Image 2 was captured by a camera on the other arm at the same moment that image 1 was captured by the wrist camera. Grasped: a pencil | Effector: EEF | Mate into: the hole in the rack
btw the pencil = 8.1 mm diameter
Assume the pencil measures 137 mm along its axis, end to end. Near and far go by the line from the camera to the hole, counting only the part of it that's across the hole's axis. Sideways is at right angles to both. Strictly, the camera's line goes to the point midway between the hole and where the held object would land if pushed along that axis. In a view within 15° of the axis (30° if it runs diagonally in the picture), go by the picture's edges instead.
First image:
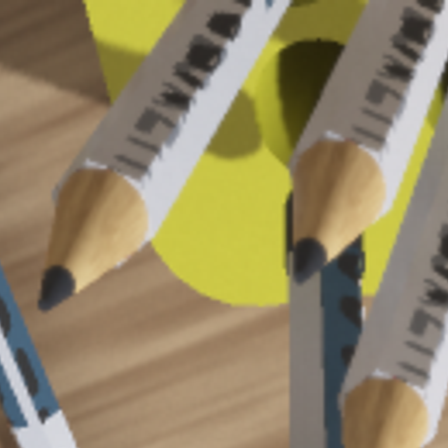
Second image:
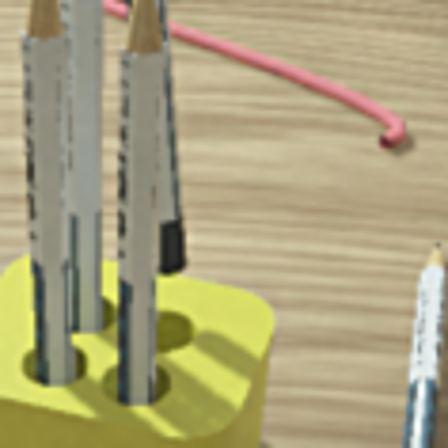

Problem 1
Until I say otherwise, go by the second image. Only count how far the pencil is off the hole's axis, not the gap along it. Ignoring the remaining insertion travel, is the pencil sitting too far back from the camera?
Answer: Yes.
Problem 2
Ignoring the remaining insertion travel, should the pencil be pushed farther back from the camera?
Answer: No.
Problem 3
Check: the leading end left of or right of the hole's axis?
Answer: right
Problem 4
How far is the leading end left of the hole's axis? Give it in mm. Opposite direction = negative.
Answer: -0.8
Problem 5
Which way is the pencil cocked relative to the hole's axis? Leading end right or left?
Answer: right
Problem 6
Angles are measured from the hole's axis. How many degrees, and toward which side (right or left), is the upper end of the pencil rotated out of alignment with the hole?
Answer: 6° to the left
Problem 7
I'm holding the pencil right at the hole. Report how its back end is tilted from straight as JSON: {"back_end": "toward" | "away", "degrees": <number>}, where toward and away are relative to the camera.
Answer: {"back_end": "away", "degrees": 9}
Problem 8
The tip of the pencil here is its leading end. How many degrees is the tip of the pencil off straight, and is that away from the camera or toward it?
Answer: 9°, toward the camera
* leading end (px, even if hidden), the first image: (323, 207)
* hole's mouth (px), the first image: (322, 112)
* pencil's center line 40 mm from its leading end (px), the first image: (329, 407)
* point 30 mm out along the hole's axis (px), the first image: (273, 214)
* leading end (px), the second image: (169, 270)
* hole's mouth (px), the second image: (163, 330)
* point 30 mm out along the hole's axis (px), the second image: (167, 219)
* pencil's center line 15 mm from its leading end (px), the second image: (164, 208)
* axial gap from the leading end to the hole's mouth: 12.4 mm
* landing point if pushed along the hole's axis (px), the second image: (167, 313)
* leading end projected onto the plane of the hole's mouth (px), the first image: (341, 165)
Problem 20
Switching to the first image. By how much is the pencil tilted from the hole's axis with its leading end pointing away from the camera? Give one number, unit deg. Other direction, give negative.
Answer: -1
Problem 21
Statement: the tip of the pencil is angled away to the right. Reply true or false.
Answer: false
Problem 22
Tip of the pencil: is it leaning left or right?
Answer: Left.
